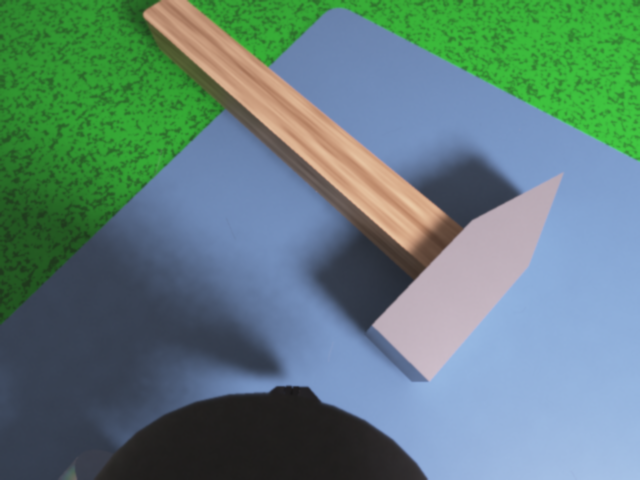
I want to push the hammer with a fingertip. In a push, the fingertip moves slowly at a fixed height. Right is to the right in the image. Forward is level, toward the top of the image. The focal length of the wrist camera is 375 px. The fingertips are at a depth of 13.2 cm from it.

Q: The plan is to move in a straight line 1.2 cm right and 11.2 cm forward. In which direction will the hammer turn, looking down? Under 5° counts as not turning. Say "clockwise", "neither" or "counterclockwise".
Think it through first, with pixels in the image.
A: The push goes from (292, 391) to (324, 128).
In the image, it goes mostly up.
The center of mass is at (437, 260). Projected to the push's height, it's at (434, 263).
The push's line passes left of the center of mass.
Pushing up, left of the center of mass, turns it clockwise.
Answer: clockwise

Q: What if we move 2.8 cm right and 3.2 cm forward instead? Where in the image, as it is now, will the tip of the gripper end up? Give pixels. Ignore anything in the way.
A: (366, 301)

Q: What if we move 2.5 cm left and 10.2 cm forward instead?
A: (242, 146)

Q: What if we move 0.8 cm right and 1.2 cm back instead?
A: (314, 430)
